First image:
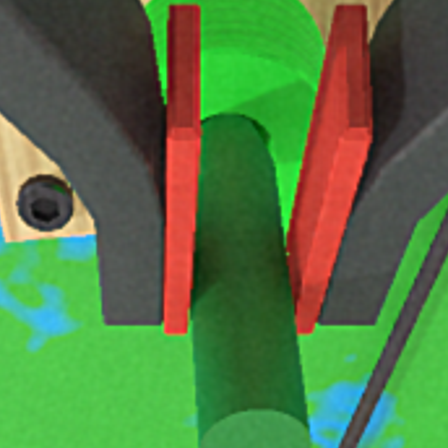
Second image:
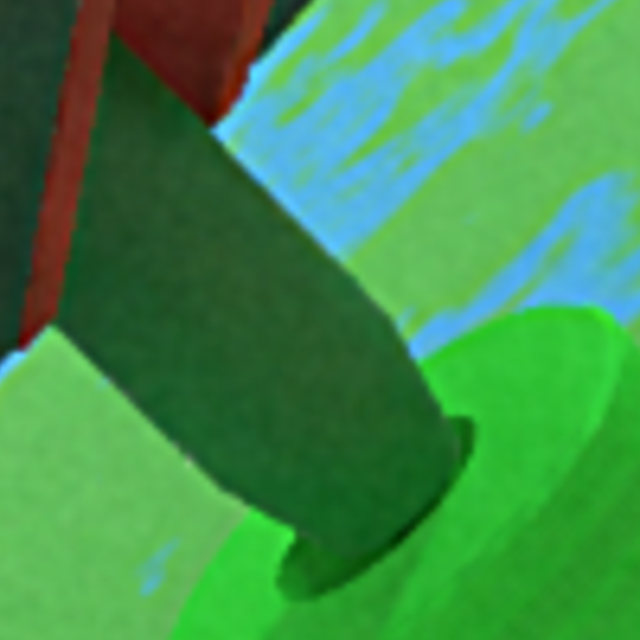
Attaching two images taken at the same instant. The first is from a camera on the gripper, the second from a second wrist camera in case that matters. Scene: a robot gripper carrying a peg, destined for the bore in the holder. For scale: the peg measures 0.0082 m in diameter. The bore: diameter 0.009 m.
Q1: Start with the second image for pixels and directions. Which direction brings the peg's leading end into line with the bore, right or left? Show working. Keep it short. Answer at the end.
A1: Tip at (397, 497), bore at (374, 507)
Gap along the axis ≈ 0.3 mm
Pushed straight in, it lands at (403, 502)
Its miss has a component of 24.2 px right
Scale that way ≈ 29.15 px/mm
Offset = 24.2 / 29.15 = 0.8 mm
Final answer: Left
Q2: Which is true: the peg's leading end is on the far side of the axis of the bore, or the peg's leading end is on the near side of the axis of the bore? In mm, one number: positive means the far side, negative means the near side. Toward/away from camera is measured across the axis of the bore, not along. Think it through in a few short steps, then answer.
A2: The second image: tip at (397, 497), bore at (374, 507)
The first image: tip at (225, 142), bore at (226, 158)
Let g be the gap along the axis, d the offset away from the second image's camera, and s the offset to the right in the second image
s ≈ 0.8 mm
In the second image it looks -0.3 mm out along the axis: 0.94 g + 0.34 d = -0.3
In the first image it looks -1.4 mm out along the axis: 0.54 g + 0.73 d - 0.41 s = -1.4
Solving: g = 0.3 mm, d = -1.7 mm
Final answer: -1.7
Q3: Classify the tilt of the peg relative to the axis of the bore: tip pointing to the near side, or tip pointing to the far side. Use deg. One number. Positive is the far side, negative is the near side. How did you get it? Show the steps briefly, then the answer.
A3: Tip at (397, 497)
10 mm back along its center line: (200, 299)
If it were straight, that would be at (210, 293)
The difference has a component of 2.3 px to the far side
At about 7.63 px/mm, that's 2.3 / 7.63 = 0.3 mm
Its tail end leans asin(0.3 / 10) = 2° that way, so its tip points to the near side
Final answer: -2
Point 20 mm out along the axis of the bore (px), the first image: (235, 297)
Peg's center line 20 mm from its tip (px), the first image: (240, 290)
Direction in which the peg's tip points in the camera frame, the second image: [0.72, 0.63, 0.28]
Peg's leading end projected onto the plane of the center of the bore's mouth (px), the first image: (225, 140)
